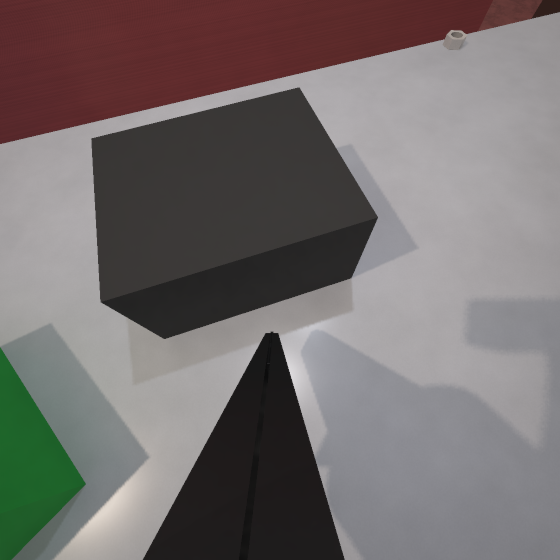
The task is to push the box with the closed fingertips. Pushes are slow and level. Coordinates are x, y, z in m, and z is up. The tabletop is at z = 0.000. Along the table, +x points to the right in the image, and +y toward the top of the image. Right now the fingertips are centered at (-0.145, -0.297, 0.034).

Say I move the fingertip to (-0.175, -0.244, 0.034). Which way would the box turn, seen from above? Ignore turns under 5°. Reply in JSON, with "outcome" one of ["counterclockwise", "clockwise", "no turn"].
{"outcome": "clockwise"}
